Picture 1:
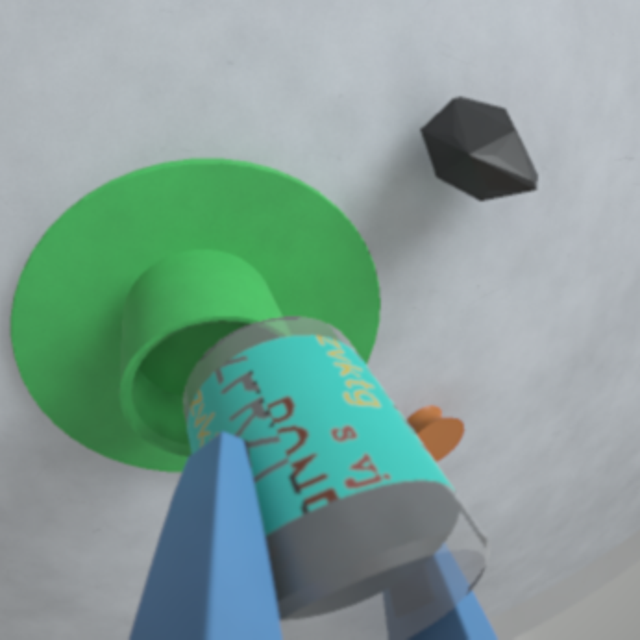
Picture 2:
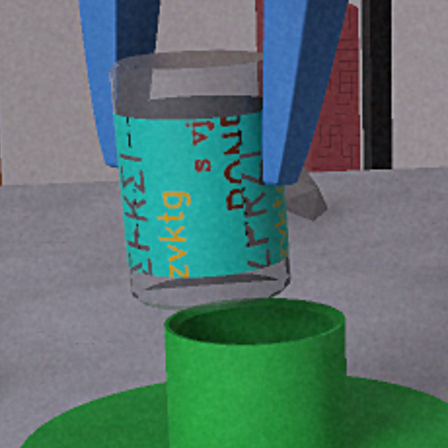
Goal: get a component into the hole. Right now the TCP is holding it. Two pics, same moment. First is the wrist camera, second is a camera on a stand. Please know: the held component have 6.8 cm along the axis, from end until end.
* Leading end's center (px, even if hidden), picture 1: [271, 387]
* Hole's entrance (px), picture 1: [214, 394]
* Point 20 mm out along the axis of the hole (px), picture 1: [225, 443]
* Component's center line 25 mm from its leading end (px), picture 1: [301, 456]
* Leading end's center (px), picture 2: [212, 291]
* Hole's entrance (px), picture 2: [255, 320]
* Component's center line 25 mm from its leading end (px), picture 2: [205, 207]
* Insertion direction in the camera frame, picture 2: [-0.03, 0.97, 0.24]
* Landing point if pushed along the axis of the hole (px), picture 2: [213, 332]
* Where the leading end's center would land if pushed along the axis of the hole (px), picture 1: [260, 359]
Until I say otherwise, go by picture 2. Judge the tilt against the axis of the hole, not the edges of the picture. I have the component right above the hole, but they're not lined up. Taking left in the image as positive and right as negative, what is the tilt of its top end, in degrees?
2°
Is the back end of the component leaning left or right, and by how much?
Left, 2°
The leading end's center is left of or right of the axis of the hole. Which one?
Left
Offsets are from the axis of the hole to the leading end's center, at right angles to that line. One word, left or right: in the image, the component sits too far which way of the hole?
left
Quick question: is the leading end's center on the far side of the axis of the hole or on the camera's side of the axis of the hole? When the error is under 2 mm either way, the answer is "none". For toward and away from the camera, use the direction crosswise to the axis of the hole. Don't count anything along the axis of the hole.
Camera's side
